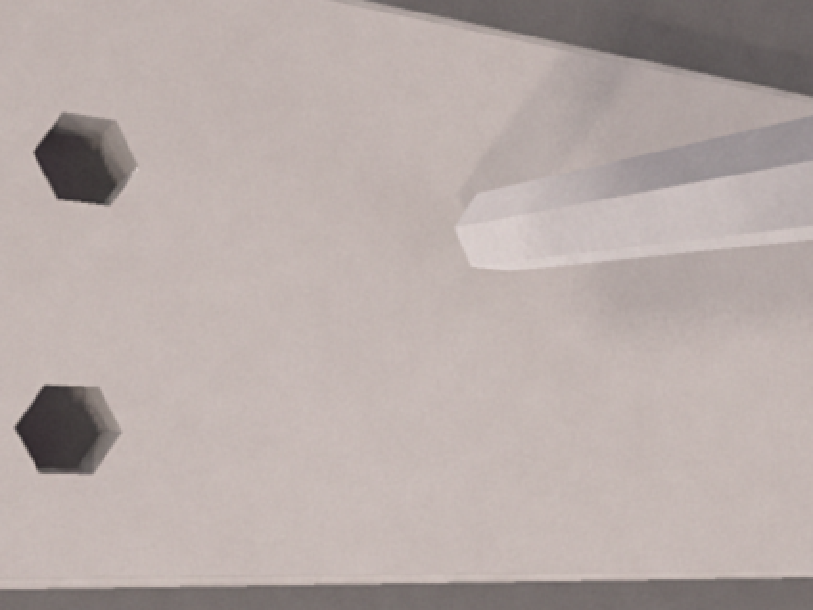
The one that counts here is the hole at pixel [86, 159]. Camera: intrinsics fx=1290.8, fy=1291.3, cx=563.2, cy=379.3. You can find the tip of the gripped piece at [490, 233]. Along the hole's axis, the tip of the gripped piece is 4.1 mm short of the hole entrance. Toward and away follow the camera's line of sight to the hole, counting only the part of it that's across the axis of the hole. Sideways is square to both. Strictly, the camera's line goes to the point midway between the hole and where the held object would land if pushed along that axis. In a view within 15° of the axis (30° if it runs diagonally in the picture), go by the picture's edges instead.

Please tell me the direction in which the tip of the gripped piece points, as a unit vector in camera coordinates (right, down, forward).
[-0.48, -0.03, 0.88]

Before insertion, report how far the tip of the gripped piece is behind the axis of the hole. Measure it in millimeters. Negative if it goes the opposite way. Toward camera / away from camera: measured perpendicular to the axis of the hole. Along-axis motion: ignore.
+22.3

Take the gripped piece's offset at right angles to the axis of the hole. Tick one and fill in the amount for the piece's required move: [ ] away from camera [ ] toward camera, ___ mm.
Toward camera, 22.3 mm

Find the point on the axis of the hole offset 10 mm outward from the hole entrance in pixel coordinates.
[114, 131]

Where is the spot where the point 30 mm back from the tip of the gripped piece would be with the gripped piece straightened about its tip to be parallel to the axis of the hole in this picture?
[745, 168]

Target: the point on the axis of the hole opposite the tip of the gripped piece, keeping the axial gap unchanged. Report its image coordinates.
[97, 148]

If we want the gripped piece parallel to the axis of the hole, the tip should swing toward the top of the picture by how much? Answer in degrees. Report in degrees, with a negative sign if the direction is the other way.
-2

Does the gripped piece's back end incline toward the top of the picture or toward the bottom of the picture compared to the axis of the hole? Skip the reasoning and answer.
down

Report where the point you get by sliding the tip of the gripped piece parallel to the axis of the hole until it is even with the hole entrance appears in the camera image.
[466, 239]

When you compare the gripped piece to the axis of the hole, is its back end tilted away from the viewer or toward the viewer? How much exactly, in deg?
toward, 1°

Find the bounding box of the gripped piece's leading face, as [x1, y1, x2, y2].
[454, 194, 525, 270]

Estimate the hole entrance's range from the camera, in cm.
8.9 cm
